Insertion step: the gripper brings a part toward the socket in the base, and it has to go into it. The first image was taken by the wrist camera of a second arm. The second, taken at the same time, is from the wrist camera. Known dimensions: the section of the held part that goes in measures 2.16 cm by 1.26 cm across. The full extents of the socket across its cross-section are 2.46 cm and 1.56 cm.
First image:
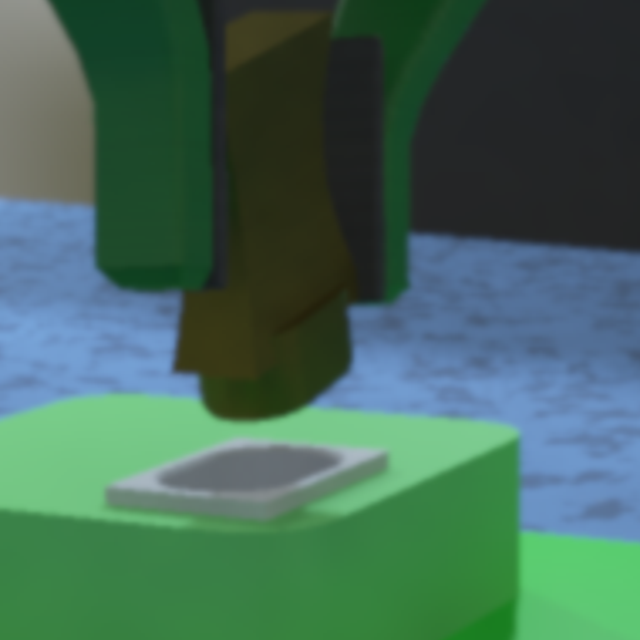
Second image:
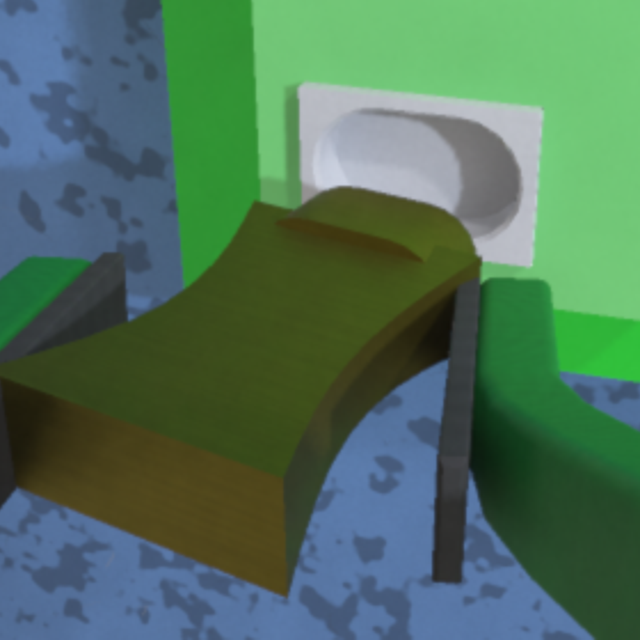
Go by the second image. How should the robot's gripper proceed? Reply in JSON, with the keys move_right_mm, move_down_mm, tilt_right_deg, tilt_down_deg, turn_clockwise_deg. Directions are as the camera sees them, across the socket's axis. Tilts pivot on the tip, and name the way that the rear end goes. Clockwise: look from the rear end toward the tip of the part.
{"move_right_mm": 0.1, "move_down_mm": -3.8, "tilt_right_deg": 12, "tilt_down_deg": 1, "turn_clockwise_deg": 0}

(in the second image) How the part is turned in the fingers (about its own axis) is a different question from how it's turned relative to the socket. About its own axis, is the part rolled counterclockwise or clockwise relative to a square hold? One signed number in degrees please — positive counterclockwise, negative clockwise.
0
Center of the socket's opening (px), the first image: [251, 467]
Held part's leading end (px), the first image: [279, 386]
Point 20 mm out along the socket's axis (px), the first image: [246, 288]
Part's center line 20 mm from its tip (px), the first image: [256, 211]
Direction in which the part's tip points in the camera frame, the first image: [0.11, 0.92, 0.37]
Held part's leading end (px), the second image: [393, 244]
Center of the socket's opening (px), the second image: [416, 178]
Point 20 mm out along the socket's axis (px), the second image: [359, 261]
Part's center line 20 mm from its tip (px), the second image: [283, 341]
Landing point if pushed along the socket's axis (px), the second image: [416, 207]
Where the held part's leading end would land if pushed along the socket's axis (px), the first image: [281, 470]
